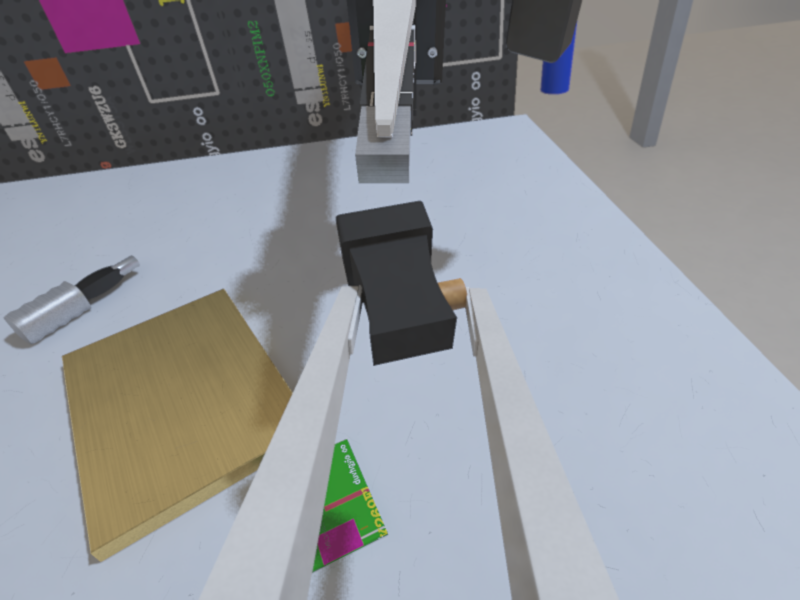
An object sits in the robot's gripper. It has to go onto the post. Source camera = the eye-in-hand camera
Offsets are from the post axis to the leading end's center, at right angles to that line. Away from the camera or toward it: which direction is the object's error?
Away from the camera.
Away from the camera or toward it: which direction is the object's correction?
Toward the camera.
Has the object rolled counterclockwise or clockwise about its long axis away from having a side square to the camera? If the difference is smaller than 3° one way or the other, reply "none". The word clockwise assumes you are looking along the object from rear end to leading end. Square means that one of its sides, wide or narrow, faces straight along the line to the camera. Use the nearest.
Clockwise
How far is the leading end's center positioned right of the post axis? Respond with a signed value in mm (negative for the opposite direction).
+1
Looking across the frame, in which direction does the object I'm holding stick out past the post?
To the right.
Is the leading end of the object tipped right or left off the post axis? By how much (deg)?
Left, 15°
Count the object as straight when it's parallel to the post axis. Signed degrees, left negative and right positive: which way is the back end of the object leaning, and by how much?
+15°
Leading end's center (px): [381, 231]
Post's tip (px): [382, 169]
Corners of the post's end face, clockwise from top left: [354, 154], [408, 154], [409, 183], [358, 183]
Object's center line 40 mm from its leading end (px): [409, 328]
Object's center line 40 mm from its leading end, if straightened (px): [373, 332]
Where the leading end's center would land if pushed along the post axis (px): [384, 184]
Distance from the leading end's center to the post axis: 7 mm
